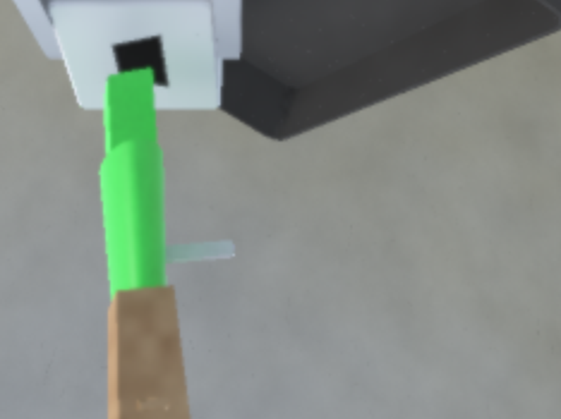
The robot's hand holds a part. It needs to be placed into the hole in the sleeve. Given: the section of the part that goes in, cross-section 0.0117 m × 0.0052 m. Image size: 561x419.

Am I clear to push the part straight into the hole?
No. Swing the part's tail end 8° to the left and 8° toward the viewer, pivoting on its tip. Roll it 11° anticlockwise, as seen from its tail end. Shift the part 0.15 cm to the right. Then push it straight in.

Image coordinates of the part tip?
(126, 85)

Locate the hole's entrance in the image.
(140, 62)

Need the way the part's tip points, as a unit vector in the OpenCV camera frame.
[-0.11, -0.90, 0.43]

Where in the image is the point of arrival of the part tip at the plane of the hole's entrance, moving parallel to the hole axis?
(128, 61)
